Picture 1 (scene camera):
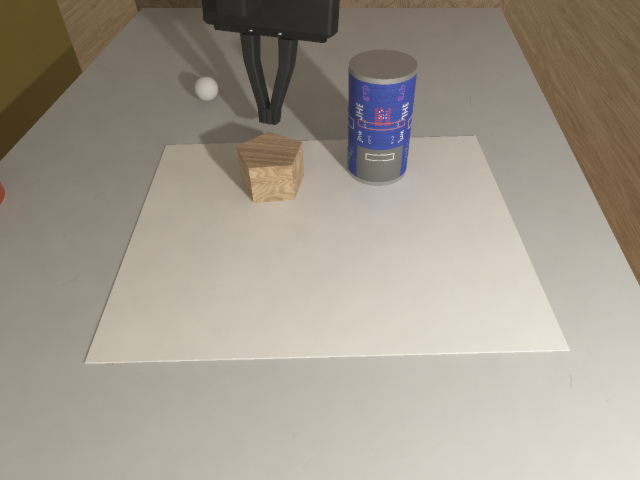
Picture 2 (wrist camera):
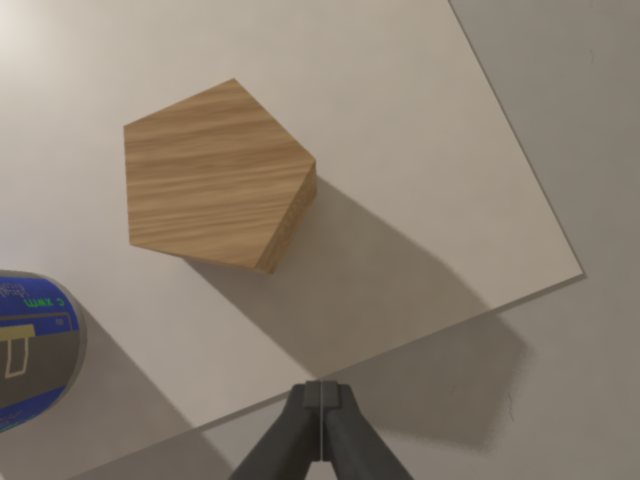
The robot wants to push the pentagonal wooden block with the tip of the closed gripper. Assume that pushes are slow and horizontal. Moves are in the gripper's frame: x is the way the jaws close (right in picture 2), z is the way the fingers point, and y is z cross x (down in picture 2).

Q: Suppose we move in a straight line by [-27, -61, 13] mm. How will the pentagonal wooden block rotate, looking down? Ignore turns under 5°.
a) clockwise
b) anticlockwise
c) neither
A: c

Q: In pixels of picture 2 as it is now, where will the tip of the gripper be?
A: [251, 236]
